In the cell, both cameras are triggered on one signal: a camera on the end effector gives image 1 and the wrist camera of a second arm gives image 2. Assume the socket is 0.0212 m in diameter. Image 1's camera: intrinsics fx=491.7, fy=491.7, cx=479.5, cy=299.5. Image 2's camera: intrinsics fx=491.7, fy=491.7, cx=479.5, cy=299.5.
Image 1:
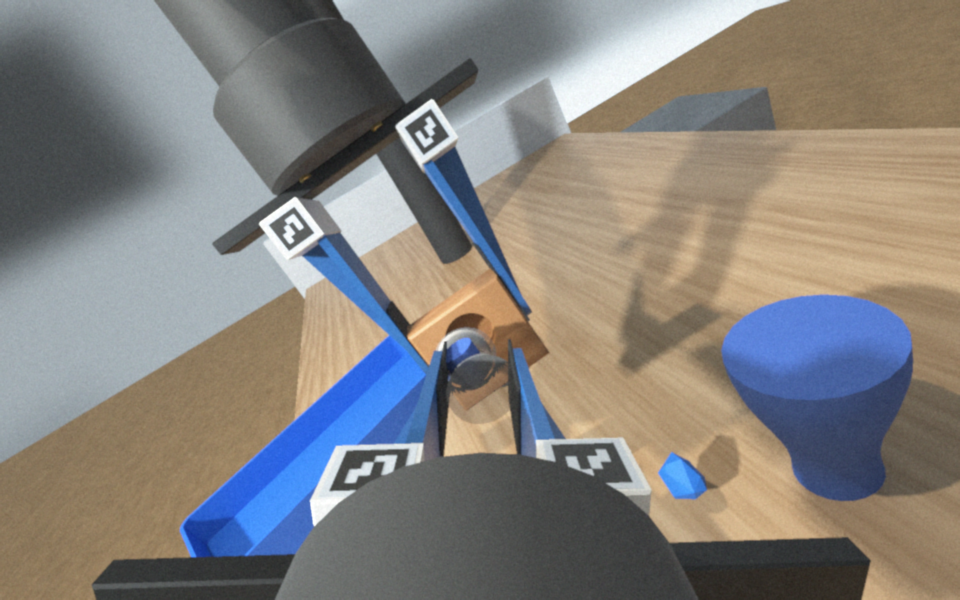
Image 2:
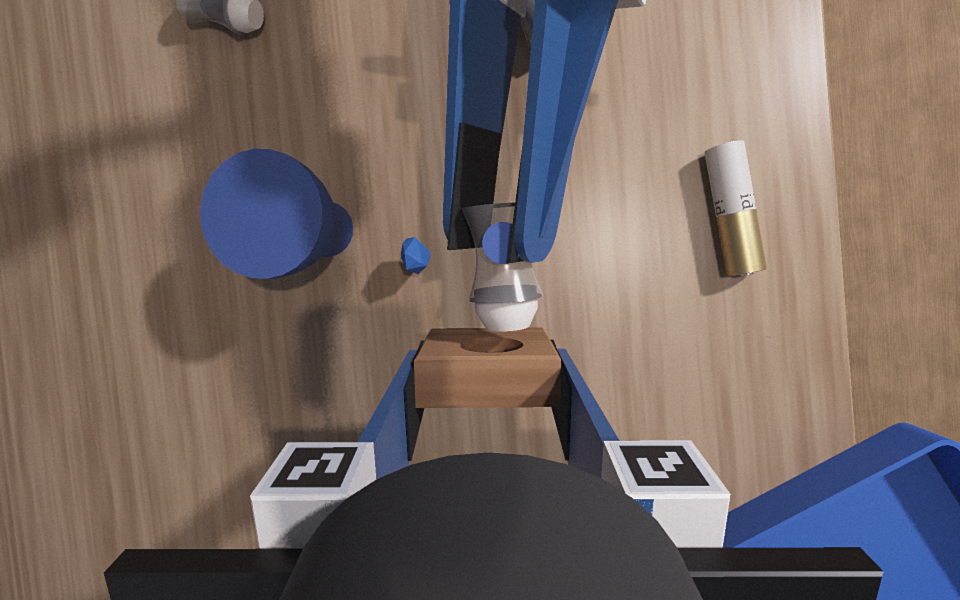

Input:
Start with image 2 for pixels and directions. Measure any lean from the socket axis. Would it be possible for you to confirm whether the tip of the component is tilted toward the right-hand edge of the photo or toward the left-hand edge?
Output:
It is tilted toward the right-hand edge.
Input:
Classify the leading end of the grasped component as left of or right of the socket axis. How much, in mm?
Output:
Right, 5.5 mm
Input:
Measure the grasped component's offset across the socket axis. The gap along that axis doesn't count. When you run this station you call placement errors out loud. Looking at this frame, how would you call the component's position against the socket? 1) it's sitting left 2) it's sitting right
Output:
2
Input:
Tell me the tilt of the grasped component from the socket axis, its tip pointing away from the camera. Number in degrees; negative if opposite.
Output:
-1
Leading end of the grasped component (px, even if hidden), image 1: (460, 349)
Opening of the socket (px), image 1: (470, 337)
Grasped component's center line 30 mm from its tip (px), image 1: (477, 379)
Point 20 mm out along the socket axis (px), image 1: (478, 355)
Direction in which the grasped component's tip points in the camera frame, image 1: [-0.22, -0.25, 0.94]
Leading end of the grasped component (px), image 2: (507, 326)
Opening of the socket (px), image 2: (491, 344)
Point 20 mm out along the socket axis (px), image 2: (490, 284)
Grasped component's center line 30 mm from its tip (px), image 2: (501, 234)
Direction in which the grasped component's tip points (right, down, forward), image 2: [0.07, 0.99, 0.13]
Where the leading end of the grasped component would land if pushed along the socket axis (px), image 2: (507, 344)
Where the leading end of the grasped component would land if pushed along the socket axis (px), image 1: (459, 344)
